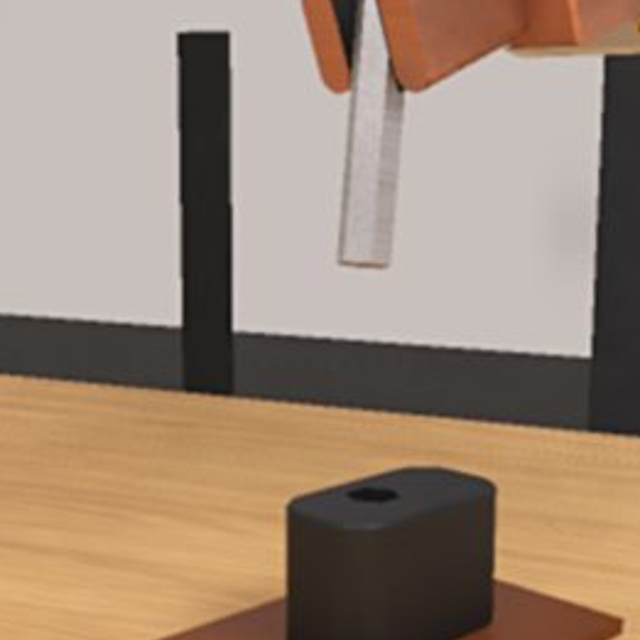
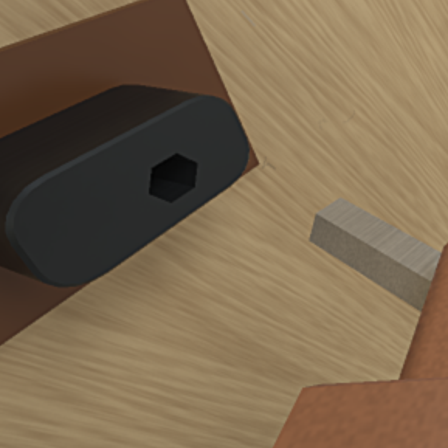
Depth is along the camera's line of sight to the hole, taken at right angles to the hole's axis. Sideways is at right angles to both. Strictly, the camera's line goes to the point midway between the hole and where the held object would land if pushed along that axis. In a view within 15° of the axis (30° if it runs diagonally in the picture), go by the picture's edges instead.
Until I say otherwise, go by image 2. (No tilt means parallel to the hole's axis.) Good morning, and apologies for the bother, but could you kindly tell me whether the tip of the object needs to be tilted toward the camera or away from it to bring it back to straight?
Toward
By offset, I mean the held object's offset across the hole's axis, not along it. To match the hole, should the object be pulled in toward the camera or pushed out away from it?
Pulled in
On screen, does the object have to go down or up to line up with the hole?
Up
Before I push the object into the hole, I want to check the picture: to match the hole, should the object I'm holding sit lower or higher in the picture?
higher
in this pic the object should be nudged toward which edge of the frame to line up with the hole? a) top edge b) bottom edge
a
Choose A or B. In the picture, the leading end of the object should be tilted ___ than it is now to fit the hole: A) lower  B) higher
A
